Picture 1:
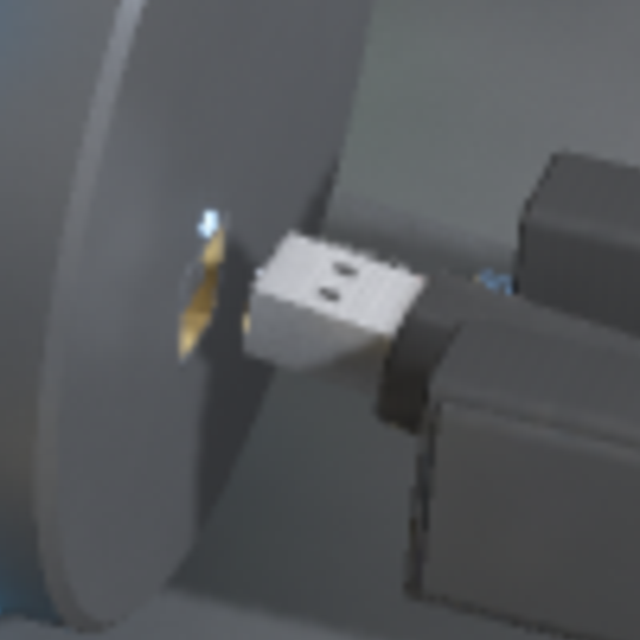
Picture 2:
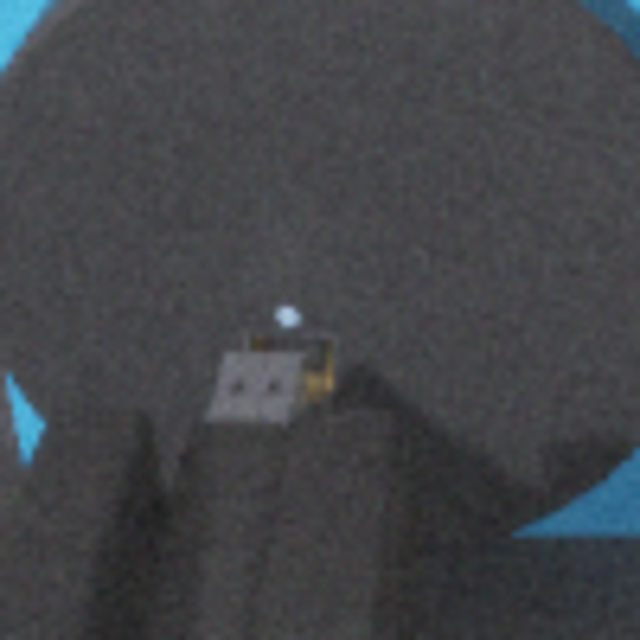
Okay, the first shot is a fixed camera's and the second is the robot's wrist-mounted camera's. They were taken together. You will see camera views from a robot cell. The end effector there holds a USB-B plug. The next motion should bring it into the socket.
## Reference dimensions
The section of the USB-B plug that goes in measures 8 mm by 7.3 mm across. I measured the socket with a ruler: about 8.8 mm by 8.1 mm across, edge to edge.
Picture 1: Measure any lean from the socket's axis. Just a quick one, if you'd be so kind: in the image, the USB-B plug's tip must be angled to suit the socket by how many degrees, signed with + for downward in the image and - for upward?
+5°
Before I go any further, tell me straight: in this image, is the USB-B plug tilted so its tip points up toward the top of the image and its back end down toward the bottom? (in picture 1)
Yes
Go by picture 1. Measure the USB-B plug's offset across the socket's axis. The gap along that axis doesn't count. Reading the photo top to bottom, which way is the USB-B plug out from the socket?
Toward the top
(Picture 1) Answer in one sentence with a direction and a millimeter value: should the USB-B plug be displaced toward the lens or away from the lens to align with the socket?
It should be displaced 2.8 mm away from the lens.
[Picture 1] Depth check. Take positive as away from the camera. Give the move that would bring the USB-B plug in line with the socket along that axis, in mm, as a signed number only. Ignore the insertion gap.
+2.8
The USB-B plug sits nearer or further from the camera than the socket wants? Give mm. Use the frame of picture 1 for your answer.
Nearer, 2.8 mm.
